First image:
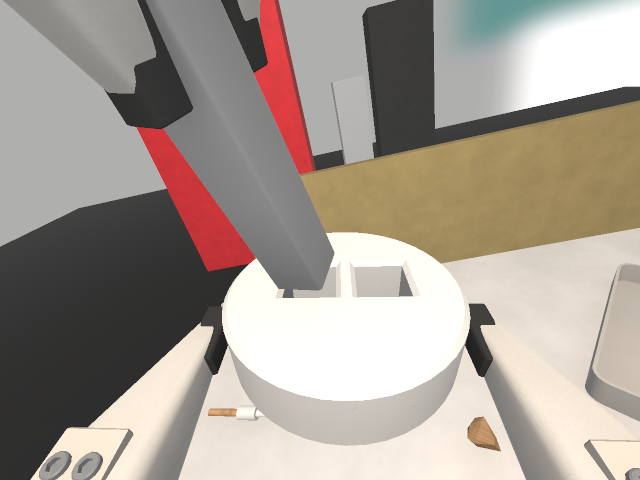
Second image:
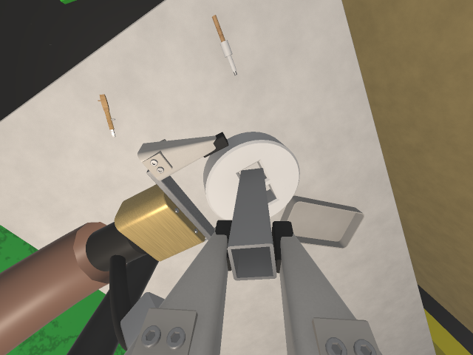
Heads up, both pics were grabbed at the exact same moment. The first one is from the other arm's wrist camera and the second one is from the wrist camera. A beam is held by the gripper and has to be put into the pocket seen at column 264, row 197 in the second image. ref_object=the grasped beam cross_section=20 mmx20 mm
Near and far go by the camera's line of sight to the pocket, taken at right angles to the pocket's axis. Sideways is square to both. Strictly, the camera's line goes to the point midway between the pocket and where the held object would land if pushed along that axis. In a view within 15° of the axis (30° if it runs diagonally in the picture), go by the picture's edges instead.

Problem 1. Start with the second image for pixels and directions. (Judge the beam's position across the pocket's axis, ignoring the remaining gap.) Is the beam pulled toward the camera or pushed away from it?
pulled
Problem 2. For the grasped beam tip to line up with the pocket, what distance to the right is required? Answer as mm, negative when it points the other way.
0.4
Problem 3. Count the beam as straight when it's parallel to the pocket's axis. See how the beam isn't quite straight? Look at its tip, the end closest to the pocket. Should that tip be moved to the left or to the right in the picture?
Left
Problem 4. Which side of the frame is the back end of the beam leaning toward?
Left
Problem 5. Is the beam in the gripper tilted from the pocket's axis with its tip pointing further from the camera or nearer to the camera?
Further
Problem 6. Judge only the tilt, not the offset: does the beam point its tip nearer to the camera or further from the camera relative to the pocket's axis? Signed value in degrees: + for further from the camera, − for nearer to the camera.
17
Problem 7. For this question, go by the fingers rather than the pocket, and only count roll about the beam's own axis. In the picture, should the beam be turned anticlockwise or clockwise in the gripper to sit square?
clockwise
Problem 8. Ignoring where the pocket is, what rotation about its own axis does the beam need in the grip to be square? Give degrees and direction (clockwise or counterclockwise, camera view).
7° clockwise
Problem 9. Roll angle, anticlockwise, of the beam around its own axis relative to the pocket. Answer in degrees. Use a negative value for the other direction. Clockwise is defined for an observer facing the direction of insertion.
-18
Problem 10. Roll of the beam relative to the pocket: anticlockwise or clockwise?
Clockwise
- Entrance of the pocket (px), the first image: (381,276)
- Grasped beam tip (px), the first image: (306,269)
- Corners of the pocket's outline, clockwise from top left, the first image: (354,263), (402,262), (414,293), (357,293)
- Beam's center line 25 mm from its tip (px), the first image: (279,223)
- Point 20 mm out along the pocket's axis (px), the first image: (384,233)
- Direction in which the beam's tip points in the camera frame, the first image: [0.34, 0.71, 0.61]
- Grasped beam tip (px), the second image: (253,179)
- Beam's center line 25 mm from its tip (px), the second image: (253,191)
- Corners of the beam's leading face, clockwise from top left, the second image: (240,170), (263,167), (265,188), (243,190)
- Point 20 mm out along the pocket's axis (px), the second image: (272,210)
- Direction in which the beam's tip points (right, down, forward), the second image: [0.08, -0.37, 0.93]
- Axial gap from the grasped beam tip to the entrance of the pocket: 5.5 mm
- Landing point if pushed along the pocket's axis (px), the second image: (251,176)
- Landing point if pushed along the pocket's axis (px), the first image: (307,280)
